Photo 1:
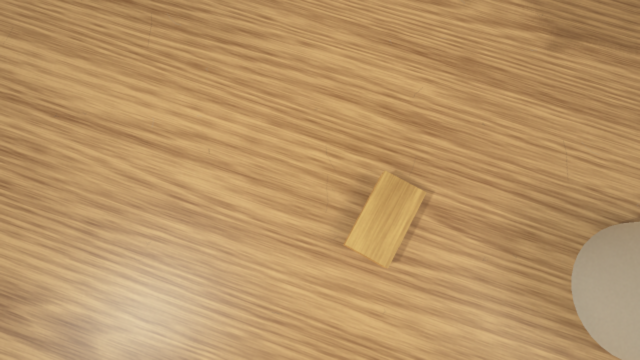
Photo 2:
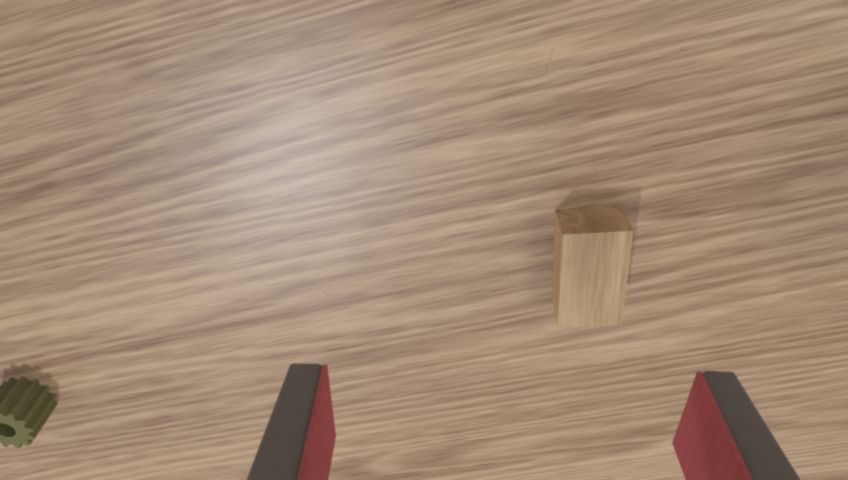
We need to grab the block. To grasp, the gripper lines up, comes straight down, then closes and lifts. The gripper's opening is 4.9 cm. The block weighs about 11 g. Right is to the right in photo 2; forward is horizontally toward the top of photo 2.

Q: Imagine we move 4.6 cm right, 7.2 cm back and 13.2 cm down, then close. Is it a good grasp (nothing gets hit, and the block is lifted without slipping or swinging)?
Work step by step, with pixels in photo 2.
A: Open fingertips: [520, 262] and [649, 264]
Their height above the table: 0.5 cm
Way in: clear.
The fingers overlap it by 1.2 cm from their tips.
Width at the pads: 2.4 cm
Once gripped, the pads press on it head-on.
Weight: about 11 g
Center of mass: [588, 268], 0.0 cm horizontally from the middle of where it's gripped
The pads can hold that.
Answer: Yes

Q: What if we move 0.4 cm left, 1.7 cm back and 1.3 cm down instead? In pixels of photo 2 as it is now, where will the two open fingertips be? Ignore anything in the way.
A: [328, 411] and [612, 417]
